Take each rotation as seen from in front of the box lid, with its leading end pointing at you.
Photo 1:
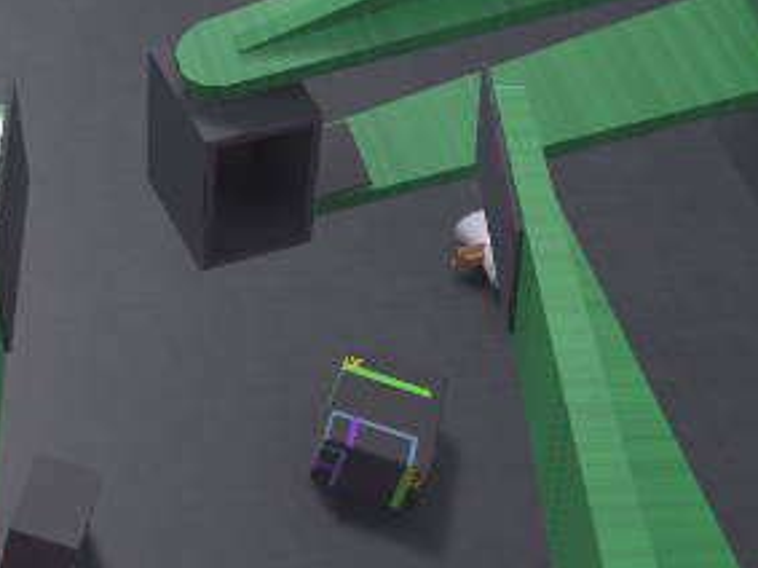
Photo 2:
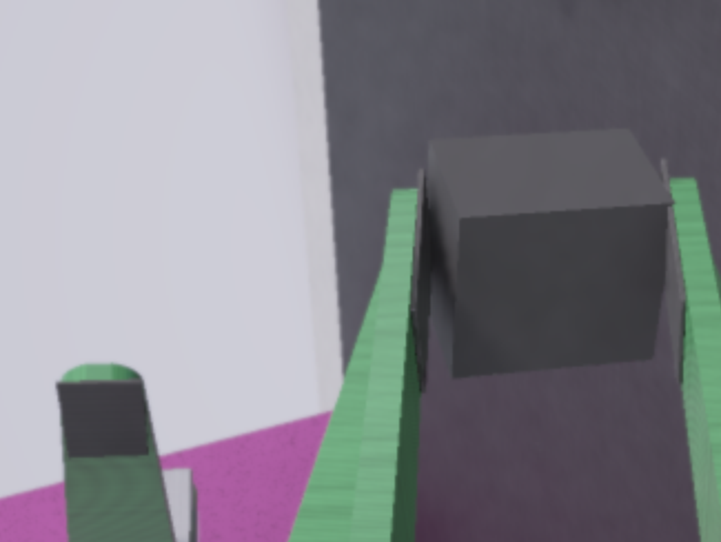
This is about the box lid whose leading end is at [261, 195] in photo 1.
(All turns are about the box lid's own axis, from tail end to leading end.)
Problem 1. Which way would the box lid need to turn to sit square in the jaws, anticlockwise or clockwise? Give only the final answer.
Anticlockwise
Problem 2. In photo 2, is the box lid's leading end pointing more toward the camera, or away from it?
Away
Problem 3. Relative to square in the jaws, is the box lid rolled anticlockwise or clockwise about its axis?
Clockwise
